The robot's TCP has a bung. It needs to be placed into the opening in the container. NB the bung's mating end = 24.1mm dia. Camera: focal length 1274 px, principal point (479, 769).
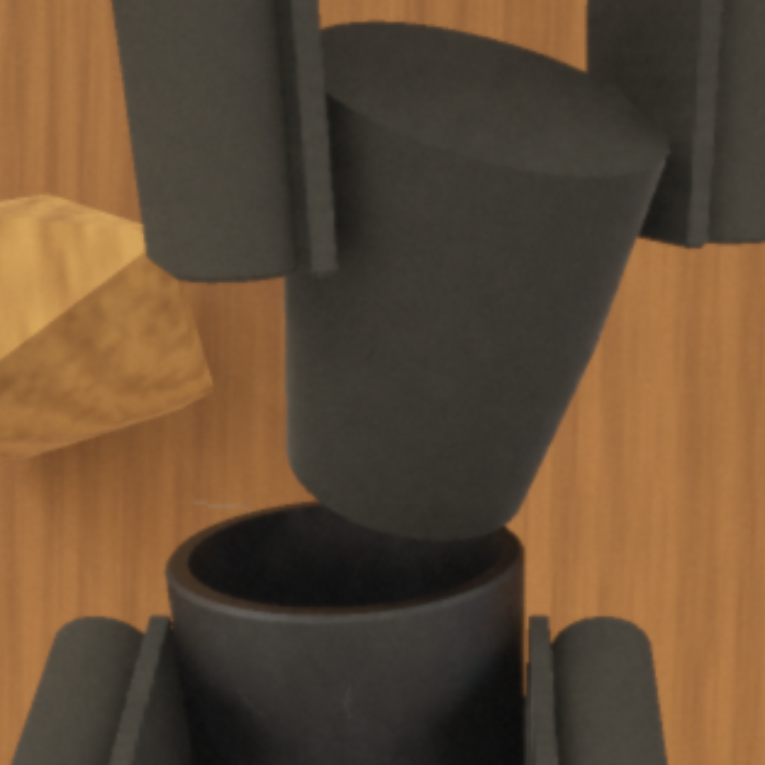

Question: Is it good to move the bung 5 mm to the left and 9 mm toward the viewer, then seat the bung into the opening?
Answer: No. Swing the bung's tail end 12.6° to the left and 17.0° away from the viewer, pivoting on its leading end. Then make that move, and push it straight in.

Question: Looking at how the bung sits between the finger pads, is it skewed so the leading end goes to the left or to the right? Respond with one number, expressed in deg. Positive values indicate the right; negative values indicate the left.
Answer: -7.3

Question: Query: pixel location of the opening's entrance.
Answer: (346, 549)

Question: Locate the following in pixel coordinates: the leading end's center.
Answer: (407, 467)

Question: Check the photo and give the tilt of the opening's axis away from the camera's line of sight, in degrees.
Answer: 71.0°

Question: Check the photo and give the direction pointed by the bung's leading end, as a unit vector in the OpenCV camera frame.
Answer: [-0.22, 0.69, 0.69]

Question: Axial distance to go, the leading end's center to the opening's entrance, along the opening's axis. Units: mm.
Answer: 4 mm

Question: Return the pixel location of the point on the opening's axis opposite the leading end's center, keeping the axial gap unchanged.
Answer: (342, 502)

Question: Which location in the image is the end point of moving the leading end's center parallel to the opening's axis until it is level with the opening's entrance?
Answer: (409, 511)
